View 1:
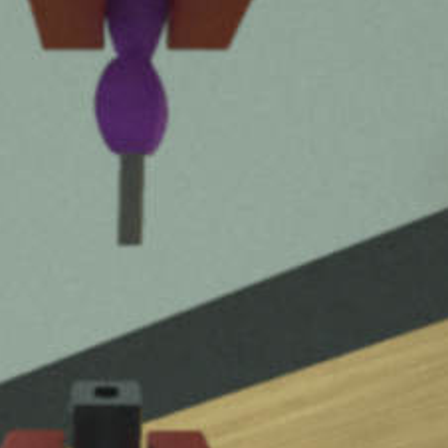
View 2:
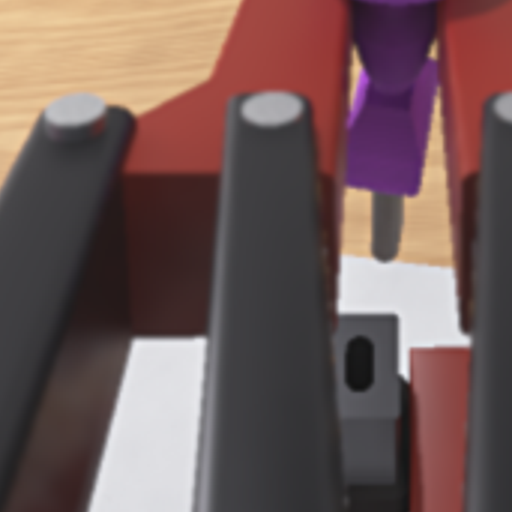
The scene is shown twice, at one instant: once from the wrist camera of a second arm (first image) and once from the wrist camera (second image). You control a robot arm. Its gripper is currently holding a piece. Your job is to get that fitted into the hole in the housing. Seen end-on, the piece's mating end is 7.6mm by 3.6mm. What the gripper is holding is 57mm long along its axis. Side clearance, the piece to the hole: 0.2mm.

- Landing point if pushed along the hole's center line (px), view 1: (129, 389)
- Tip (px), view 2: (387, 237)
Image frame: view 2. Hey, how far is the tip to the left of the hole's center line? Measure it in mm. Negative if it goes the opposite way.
-3.7
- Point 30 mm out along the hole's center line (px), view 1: (106, 200)
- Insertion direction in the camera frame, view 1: [0.00, 0.99, 0.13]
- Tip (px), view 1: (129, 244)
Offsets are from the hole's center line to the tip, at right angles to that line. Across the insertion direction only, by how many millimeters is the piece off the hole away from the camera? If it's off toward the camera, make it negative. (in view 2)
+1.4 mm
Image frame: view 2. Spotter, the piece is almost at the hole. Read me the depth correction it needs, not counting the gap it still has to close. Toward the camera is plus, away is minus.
+1.4 mm
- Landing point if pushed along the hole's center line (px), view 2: (386, 353)
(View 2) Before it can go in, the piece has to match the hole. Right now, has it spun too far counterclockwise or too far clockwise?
clockwise
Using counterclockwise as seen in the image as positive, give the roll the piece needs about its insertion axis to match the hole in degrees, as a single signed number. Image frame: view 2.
9.2
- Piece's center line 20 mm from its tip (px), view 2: (390, 125)
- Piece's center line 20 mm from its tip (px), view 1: (133, 113)
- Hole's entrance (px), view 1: (106, 391)
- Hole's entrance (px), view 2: (359, 363)
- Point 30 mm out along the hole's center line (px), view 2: (357, 210)
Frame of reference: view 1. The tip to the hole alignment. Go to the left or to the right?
Left
